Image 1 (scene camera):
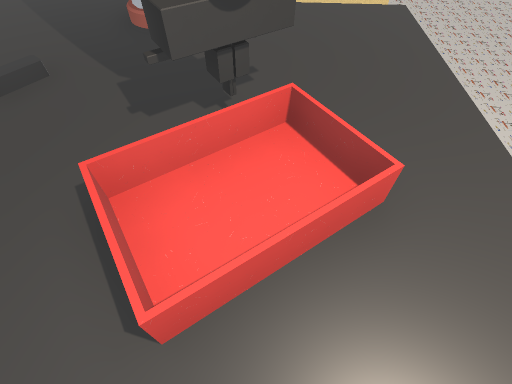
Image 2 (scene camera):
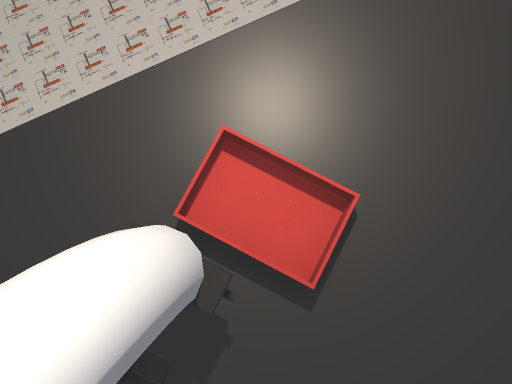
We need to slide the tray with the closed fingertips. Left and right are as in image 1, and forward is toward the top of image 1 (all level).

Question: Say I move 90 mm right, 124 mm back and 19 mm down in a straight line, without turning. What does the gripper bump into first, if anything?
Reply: The tray
